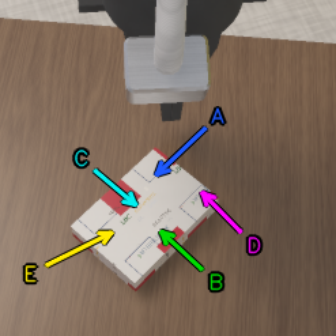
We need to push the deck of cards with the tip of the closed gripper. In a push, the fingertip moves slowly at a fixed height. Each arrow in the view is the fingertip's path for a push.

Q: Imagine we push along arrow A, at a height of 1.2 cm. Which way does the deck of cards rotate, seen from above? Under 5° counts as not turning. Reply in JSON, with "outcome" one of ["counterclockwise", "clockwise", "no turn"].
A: {"outcome": "counterclockwise"}
